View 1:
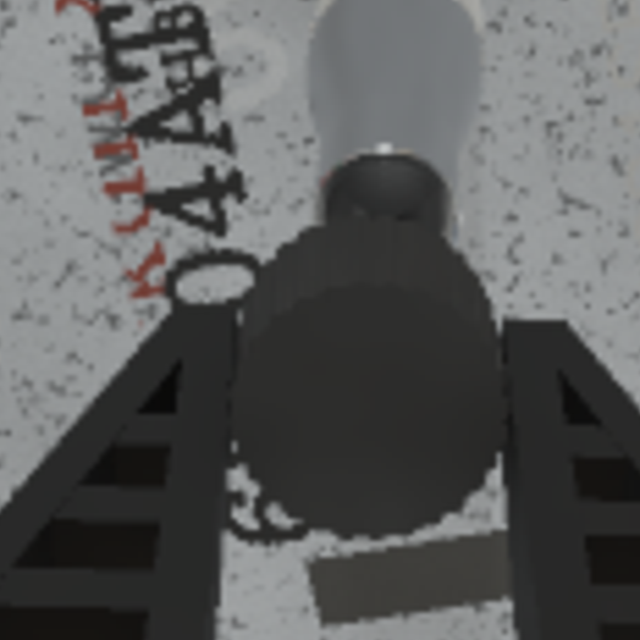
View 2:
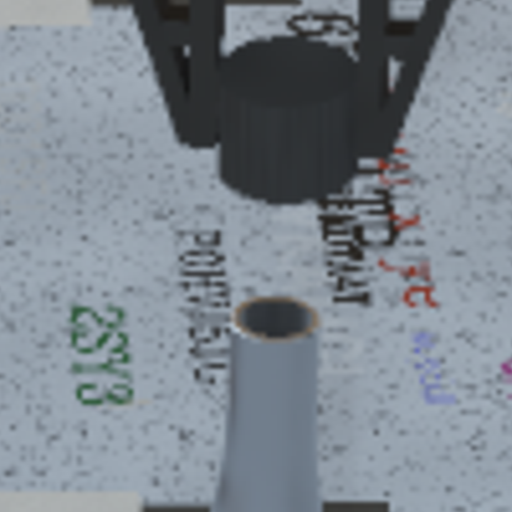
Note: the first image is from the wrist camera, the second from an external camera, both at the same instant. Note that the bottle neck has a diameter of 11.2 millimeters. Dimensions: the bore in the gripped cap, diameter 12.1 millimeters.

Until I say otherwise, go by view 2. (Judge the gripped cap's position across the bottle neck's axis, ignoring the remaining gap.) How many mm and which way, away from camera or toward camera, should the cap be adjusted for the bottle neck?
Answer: 0.7 mm toward the camera.
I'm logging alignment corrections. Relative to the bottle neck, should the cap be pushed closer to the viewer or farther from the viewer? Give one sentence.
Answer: It should be pushed closer to the viewer.
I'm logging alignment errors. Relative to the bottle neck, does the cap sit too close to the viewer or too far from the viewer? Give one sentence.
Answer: It sits too far from the viewer.
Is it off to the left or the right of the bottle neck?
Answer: right
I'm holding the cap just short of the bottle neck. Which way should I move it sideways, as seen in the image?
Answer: Left.
